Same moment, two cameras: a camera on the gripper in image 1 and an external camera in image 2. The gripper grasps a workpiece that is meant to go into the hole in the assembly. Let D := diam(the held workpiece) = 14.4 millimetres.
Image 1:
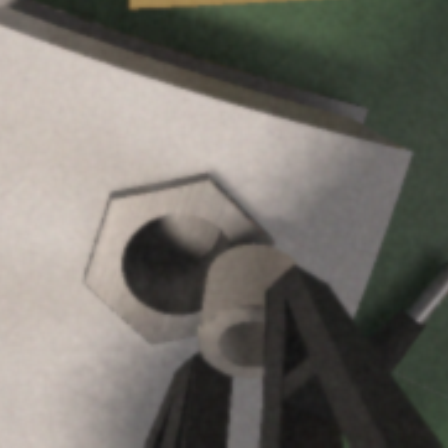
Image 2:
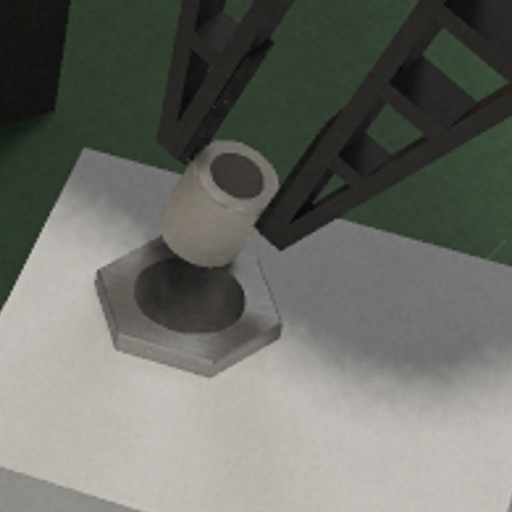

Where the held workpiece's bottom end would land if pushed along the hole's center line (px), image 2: (196, 248)
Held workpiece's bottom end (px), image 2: (200, 230)
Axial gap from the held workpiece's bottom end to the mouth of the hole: 4.1 mm
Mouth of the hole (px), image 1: (179, 265)
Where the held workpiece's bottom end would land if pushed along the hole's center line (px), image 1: (251, 272)
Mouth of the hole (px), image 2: (189, 295)

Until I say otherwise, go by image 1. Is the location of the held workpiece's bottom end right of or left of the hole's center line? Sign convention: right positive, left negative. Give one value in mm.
10.5

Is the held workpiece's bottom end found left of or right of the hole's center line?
Right

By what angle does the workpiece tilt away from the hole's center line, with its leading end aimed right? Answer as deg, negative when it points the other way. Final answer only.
13

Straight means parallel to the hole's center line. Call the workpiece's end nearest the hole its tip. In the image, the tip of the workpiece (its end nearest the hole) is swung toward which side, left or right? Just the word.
right

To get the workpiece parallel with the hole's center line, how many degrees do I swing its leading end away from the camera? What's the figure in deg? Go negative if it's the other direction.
12

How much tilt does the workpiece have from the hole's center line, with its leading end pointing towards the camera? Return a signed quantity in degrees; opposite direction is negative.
12
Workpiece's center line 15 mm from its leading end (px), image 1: (252, 345)
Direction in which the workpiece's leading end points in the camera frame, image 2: [-0.21, 0.54, 0.82]
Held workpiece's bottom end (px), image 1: (255, 281)

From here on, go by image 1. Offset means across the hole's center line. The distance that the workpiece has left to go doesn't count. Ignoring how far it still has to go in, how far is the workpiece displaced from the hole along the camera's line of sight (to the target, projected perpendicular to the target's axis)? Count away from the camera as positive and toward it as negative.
+4.0 mm

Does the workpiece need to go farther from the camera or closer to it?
Closer to the camera, by 4.0 mm.
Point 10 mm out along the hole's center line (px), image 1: (182, 290)
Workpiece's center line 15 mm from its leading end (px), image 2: (237, 175)
